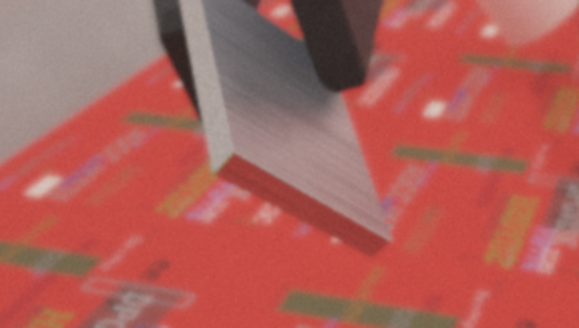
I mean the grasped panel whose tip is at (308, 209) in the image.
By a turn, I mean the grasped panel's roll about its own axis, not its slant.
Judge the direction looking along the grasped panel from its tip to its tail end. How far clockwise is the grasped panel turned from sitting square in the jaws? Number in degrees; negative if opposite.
-31
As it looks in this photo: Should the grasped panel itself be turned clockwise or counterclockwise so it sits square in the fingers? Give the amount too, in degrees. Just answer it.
31° clockwise
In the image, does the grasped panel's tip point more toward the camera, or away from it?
Toward
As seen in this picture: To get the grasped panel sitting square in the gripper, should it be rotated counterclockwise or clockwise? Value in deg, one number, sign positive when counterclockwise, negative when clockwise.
-31
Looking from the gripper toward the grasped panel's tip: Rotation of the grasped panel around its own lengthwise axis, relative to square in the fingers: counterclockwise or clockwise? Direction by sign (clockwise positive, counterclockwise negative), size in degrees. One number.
31
